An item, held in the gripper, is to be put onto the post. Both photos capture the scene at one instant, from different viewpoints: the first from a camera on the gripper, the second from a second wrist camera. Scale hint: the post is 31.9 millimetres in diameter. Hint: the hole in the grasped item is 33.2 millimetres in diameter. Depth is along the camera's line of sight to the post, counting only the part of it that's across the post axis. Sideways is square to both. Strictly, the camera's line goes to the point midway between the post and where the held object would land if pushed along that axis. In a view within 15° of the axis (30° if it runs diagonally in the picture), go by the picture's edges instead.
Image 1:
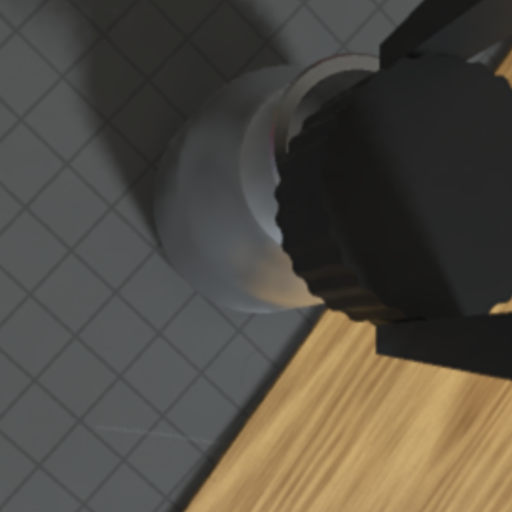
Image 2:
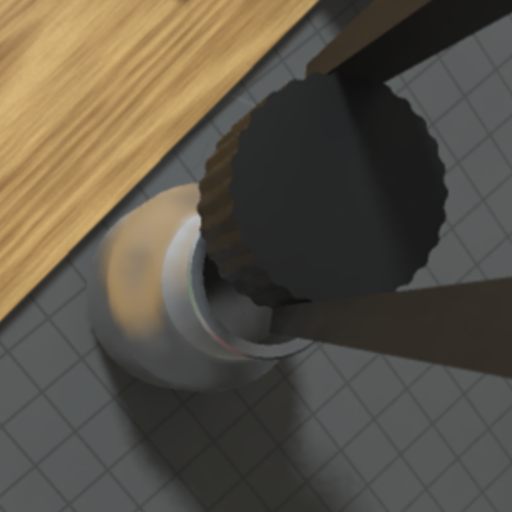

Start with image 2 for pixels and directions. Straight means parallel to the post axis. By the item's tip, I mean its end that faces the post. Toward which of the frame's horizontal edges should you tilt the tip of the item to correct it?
Toward the top edge

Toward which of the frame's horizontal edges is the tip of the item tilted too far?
Toward the bottom edge

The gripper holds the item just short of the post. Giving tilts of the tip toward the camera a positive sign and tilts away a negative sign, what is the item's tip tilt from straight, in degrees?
-2°

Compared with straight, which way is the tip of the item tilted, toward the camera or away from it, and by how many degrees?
Away from the camera, 2°

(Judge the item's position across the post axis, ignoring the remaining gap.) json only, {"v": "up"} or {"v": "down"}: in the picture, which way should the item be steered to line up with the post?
{"v": "down"}

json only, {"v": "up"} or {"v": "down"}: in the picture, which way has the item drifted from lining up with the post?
{"v": "up"}

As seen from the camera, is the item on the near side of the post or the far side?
far

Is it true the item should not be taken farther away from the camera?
Yes

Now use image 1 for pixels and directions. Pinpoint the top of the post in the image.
[362, 150]

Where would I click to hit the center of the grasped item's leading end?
[385, 207]

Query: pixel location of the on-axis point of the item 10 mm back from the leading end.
[416, 198]

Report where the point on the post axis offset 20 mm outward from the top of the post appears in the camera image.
[415, 121]

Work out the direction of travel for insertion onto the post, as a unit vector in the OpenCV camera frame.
[-0.27, -0.05, 0.96]

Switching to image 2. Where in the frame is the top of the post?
[269, 275]

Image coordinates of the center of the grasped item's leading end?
[297, 210]

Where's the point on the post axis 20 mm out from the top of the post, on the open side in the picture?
[314, 265]

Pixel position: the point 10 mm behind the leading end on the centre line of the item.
[320, 200]

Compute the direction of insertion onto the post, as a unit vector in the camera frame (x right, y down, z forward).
[-0.27, -0.05, 0.96]

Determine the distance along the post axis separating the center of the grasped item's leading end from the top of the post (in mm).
9.7 mm

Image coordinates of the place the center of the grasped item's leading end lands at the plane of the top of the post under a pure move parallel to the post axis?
[276, 218]

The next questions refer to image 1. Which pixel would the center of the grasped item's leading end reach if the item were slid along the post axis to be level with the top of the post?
[362, 216]

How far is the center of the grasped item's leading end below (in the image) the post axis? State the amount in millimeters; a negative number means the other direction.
9.8

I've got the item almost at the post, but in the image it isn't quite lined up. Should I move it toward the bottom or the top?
top
